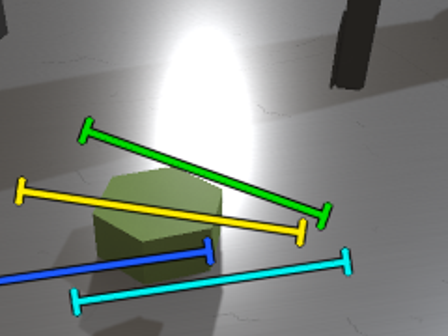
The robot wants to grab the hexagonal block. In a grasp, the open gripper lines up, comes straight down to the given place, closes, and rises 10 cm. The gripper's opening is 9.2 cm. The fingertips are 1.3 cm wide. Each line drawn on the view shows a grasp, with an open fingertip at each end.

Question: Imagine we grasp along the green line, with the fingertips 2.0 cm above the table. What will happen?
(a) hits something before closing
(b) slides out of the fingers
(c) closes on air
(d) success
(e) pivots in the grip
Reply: c
